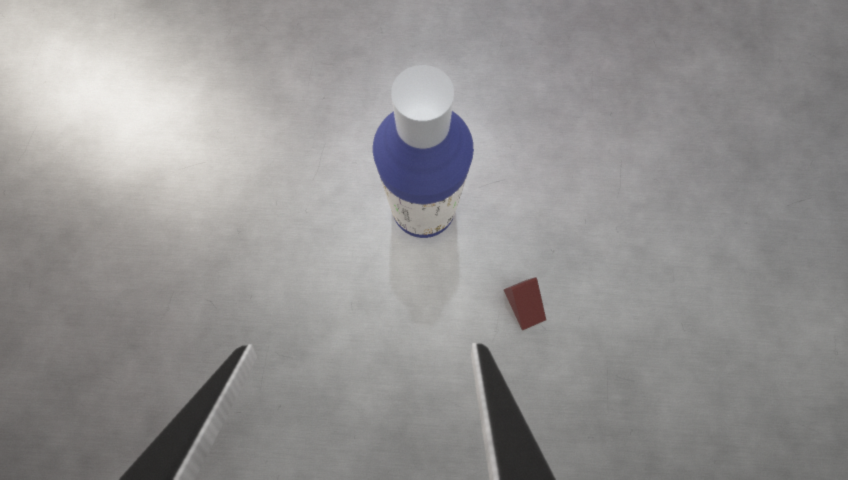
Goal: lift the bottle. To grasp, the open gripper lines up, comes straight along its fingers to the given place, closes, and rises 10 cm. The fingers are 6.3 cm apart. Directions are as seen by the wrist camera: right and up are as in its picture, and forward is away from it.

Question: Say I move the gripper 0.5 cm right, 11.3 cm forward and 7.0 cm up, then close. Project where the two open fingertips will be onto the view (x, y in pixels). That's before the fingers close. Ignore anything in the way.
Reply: (355, 181) and (453, 181)

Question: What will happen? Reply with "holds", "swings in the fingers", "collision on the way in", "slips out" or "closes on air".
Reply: collision on the way in

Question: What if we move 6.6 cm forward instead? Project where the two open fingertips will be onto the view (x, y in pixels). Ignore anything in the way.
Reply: (325, 304) and (451, 303)

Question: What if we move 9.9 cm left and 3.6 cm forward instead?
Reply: (55, 319) and (211, 318)

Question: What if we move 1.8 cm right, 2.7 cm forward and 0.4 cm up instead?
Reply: (342, 313) and (509, 312)

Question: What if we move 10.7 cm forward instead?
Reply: (345, 291) and (446, 290)
